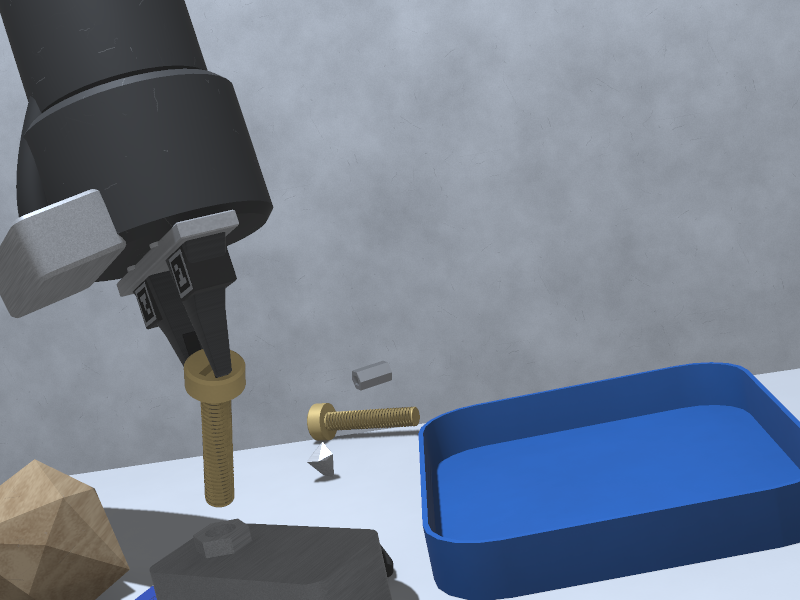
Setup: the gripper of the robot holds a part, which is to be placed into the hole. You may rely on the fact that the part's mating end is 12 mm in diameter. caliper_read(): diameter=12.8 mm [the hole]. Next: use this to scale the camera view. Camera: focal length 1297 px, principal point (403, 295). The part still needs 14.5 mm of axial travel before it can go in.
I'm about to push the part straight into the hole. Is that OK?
Not yet. Swing the part's top 8° left and 26° farther from the camera, pivoting on its tip. Move the part 2.8 mm left and 3.2 mm farther from the camera. Then guide it straight in.
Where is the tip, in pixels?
(219, 497)
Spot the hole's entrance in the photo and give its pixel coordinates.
(220, 530)
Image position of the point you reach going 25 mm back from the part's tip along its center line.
(217, 451)
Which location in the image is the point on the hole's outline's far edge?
(219, 525)
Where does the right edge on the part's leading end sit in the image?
(233, 495)
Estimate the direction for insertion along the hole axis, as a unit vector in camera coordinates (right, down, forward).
[0.20, 0.96, 0.20]
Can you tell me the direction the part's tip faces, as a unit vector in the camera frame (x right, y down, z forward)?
[-0.05, 0.81, 0.58]
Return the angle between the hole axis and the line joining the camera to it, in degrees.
70
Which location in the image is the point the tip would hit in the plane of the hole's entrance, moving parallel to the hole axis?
(227, 531)
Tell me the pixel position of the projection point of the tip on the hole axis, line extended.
(212, 497)
